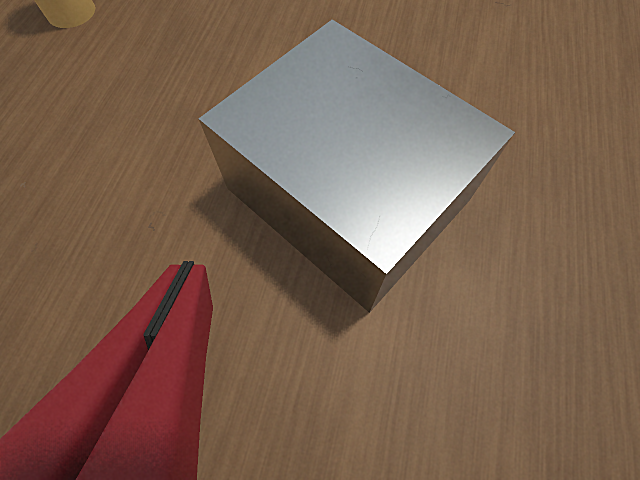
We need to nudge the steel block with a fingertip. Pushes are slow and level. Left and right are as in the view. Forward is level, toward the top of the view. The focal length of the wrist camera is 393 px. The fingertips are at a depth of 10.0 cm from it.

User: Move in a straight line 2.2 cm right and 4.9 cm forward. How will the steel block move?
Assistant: It slides, and turns clockwise by about 20° (seen from above).

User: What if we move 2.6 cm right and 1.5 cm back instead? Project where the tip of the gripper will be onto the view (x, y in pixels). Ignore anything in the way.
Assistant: (292, 344)

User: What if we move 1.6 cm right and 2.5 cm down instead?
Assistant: (270, 310)
